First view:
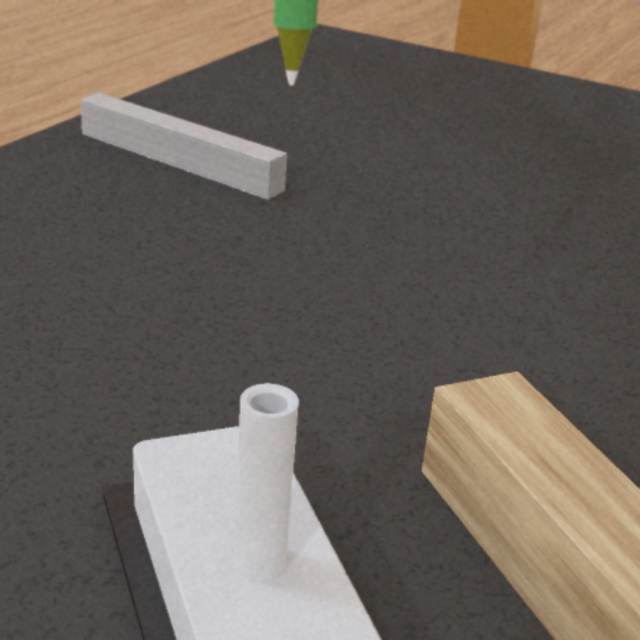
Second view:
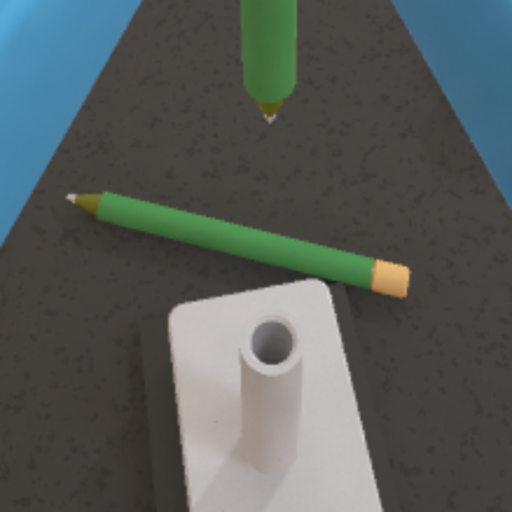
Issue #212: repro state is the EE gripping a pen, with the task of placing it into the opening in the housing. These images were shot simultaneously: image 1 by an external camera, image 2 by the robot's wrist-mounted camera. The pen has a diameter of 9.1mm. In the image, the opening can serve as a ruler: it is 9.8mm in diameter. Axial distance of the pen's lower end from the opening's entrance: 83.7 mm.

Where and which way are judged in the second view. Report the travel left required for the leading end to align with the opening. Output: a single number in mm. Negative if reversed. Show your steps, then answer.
Leading end at (269, 120), opening at (271, 340)
Gap along the axis ≈ 83.7 mm
Pushed straight in, it lands at (269, 336)
Its miss has a component of 2.8 px left
Scale that way ≈ 4.36 px/mm
Offset = 2.8 / 4.36 = 0.6 mm
Answer: -0.6

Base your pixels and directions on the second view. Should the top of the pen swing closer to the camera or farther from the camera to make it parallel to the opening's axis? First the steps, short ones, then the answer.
If it were straight, the pen would be seen about 34° from end-on
It's seen about 32° from end-on
Its top leans 34 - 32 = 2° closer to the camera, so its leading end points farther from the camera
Answer: farther
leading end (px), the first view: (291, 84)
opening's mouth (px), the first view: (269, 400)
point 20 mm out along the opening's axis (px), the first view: (273, 334)
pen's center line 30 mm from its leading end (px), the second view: (268, 17)
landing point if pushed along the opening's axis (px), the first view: (272, 402)
